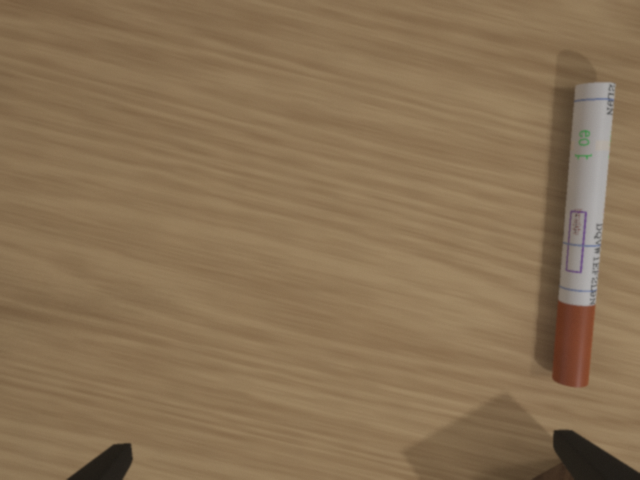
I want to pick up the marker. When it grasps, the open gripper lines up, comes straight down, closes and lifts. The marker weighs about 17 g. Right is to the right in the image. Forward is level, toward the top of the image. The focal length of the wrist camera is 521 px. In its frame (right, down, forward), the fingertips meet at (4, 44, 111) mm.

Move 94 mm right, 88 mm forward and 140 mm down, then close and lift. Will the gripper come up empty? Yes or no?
No

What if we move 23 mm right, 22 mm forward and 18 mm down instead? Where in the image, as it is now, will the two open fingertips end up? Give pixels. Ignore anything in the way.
(250, 329) and (626, 315)

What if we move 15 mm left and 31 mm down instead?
(120, 389) and (449, 377)
